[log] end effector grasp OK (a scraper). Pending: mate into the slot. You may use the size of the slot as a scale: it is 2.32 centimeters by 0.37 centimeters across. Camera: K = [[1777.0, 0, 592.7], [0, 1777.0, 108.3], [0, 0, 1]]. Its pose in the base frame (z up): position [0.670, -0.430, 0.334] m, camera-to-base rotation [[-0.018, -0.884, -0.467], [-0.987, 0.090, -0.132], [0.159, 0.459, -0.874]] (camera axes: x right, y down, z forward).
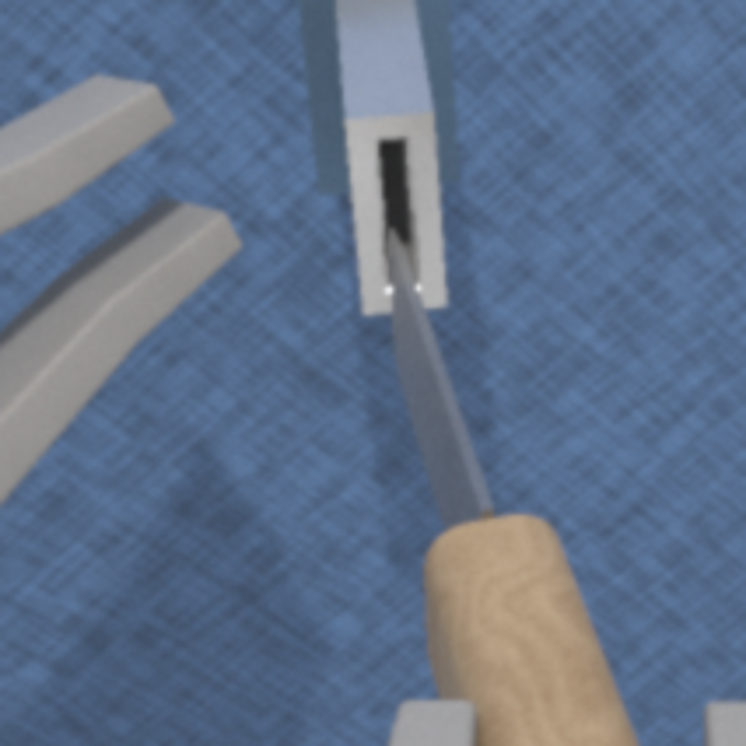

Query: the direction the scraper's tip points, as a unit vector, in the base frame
[-0.04, 0.10, -0.99]
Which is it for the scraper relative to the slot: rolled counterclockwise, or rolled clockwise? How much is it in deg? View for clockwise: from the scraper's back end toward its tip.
2° clockwise
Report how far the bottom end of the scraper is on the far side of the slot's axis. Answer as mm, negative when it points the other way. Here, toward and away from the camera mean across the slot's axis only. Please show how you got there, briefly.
Tip at (393, 290), slot at (397, 216)
Gap along the axis ≈ 0.7 mm
Pushed straight in, it lands at (393, 287)
Its miss has a component of 70.4 px farther from the camera
Scale that way ≈ 6.1 px/mm
Offset = 70.4 / 6.1 = 11.5 mm
=> 11.5
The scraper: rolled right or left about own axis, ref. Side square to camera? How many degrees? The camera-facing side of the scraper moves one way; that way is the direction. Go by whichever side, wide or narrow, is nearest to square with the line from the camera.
13° right
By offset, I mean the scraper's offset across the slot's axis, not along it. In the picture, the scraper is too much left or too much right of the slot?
Too much left
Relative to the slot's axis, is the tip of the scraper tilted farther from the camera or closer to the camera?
farther
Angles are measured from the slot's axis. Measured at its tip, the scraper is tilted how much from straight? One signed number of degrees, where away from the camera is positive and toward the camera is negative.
+2°
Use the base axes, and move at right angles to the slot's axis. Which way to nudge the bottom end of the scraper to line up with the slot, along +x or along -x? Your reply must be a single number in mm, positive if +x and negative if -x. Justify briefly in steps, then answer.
Move right ≈ 1.7 mm, along [0.03, -1.00, 0.00]
Move farther from the camera ≈ -11.5 mm, along [-1.00, -0.03, 0.00]
x: 1.7 × 0.03 + -11.5 × -1.0 = 11.6 mm
=> 11.6
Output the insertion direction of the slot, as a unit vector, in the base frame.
[0.00, 0.00, -1.00]
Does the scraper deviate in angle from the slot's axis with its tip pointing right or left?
left
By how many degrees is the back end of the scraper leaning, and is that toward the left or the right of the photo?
6°, toward the right.
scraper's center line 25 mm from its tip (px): (425, 388)
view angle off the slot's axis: 31°
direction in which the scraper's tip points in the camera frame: [-0.26, -0.41, 0.87]
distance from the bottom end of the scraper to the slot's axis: 11.7 mm
